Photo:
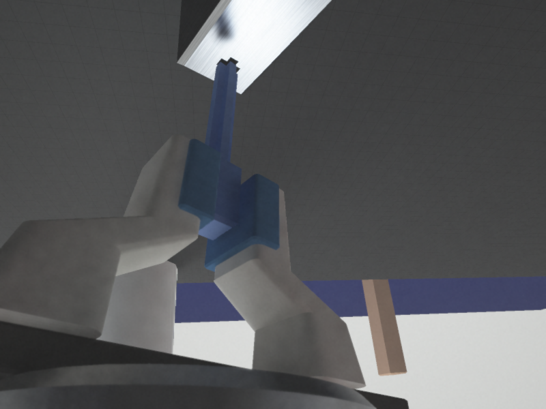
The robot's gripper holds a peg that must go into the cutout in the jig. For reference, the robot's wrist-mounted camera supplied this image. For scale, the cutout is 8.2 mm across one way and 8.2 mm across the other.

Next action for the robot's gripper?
Swing the peg's tail end 4° to the right and 8° further from the camera, pivoting on its tip. Twist it 3° anticlockwise, as seen from its tail end. Move the peg 6.5 mm further from the camera. Then guide it straight in.
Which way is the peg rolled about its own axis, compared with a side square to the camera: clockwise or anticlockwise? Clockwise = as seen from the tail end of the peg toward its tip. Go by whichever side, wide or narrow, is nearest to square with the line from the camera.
Clockwise
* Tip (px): (227, 70)
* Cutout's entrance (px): (228, 66)
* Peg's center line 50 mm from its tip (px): (213, 186)
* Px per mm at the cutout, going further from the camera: 2.2
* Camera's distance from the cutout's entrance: 14.7 cm
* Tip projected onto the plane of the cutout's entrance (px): (226, 51)
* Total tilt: 9°
